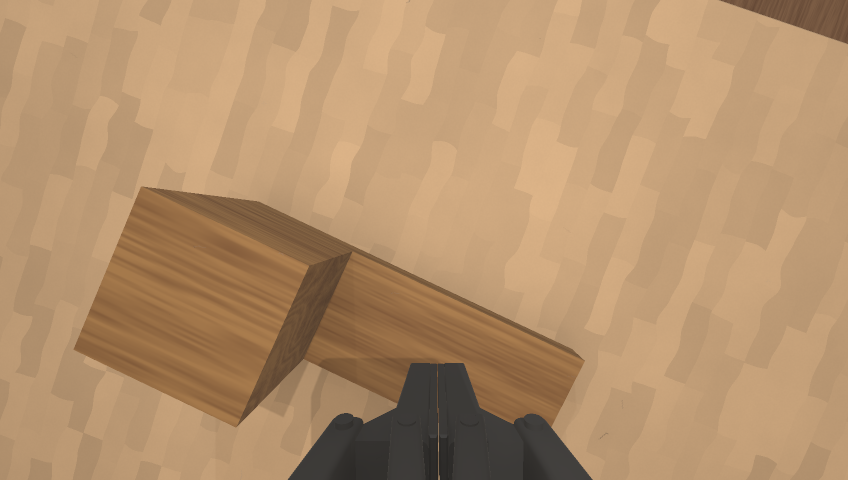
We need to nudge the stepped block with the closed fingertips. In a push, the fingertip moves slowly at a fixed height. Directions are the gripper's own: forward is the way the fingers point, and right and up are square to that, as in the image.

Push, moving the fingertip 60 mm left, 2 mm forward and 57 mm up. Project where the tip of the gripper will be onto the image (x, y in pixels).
(261, 233)

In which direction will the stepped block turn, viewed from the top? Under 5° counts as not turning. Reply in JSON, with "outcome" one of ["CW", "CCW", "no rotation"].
{"outcome": "CCW"}

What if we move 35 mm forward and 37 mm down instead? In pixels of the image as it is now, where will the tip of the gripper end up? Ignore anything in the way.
(438, 431)

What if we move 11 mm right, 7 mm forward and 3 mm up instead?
(468, 375)

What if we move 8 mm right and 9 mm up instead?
(459, 371)

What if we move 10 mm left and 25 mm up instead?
(406, 325)

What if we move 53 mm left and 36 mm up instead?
(283, 294)

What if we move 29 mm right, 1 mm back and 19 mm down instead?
(521, 448)

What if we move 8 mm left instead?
(415, 395)
